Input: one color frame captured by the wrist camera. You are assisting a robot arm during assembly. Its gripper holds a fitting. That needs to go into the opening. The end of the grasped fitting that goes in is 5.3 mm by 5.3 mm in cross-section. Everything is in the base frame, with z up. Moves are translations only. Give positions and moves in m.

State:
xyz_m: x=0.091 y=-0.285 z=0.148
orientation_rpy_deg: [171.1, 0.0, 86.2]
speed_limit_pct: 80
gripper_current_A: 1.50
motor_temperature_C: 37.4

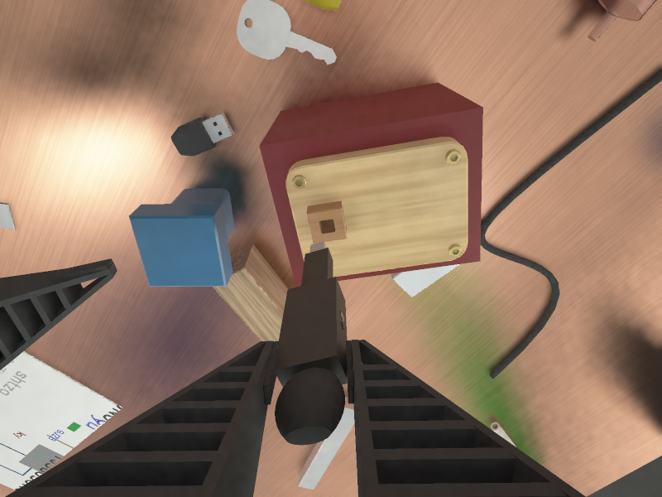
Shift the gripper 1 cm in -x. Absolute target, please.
x=0.081 y=-0.285 z=0.148

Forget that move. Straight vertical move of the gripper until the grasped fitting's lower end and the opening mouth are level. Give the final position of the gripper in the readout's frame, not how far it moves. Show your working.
Now at x=0.091 y=-0.285 z=0.148
Move by x=0.000 y=0.000 z=-0.013
x: 0.091 + 0.000 = 0.091
y: -0.285 + 0.000 = -0.285
z: 0.148 - 0.013 = 0.135
Answer: x=0.091 y=-0.285 z=0.135
